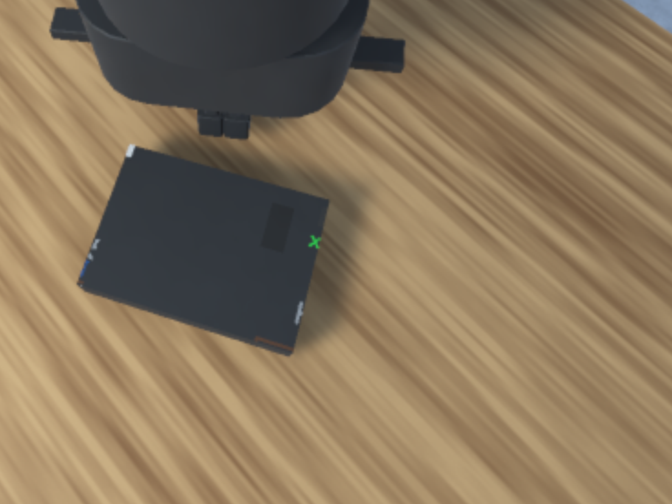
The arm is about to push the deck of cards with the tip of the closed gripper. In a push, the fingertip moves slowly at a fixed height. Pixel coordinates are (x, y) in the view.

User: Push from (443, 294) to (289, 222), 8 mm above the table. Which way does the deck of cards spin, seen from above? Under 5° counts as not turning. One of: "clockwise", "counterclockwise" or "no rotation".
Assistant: counterclockwise
